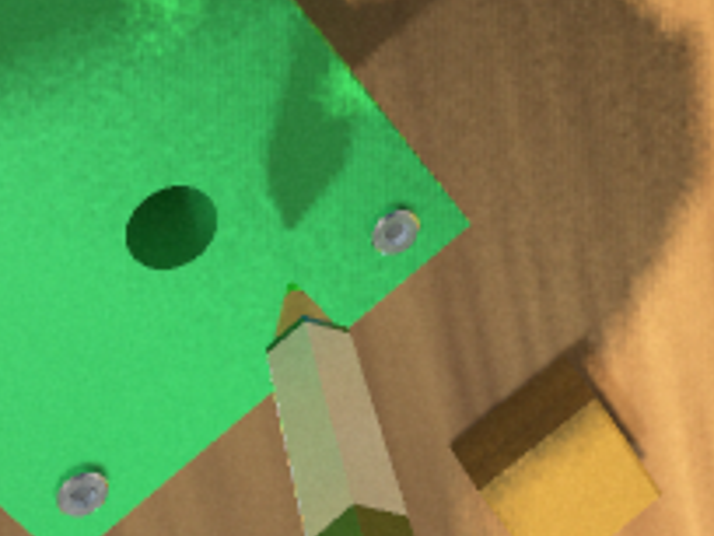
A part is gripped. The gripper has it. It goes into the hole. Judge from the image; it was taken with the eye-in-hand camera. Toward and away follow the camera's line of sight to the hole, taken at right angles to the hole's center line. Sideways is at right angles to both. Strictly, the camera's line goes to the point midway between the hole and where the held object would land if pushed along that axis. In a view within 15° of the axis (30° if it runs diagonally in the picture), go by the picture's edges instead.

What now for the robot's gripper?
Swing the part's rear end 7° right and 14° farther from the camera, pivoting on its leading end. Shift the part 6.1 mm left and 6.6 mm closer to the camera. Then push it straight in.
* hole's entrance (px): (171, 228)
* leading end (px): (291, 285)
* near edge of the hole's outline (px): (152, 193)
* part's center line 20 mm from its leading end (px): (320, 394)
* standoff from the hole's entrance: 6.6 mm
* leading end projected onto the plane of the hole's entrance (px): (268, 246)
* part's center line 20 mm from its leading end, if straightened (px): (374, 425)
